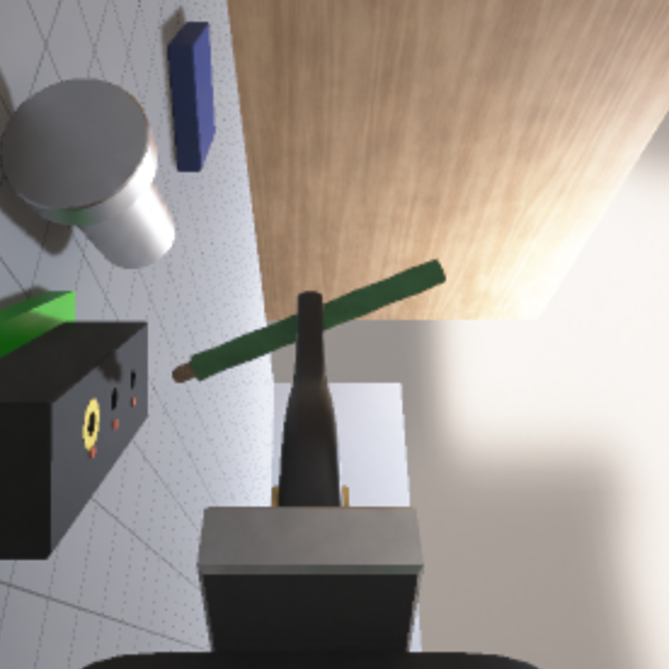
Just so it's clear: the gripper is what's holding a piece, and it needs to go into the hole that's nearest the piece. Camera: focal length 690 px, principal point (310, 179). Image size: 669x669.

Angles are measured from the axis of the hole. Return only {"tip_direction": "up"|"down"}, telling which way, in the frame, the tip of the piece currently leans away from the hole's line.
{"tip_direction": "down"}
